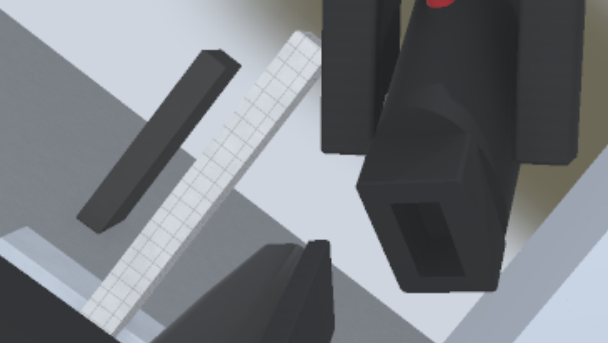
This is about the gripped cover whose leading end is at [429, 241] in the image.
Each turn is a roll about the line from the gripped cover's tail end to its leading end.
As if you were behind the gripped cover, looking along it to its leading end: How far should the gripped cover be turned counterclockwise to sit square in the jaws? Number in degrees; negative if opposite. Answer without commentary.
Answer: +8

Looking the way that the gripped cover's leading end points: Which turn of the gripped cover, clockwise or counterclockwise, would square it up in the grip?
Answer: Counterclockwise

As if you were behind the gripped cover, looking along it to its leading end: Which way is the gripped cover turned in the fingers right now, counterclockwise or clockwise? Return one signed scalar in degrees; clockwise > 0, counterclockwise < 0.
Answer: +8

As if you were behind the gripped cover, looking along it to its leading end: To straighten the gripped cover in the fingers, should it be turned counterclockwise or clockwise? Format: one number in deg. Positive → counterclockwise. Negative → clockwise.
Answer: +8
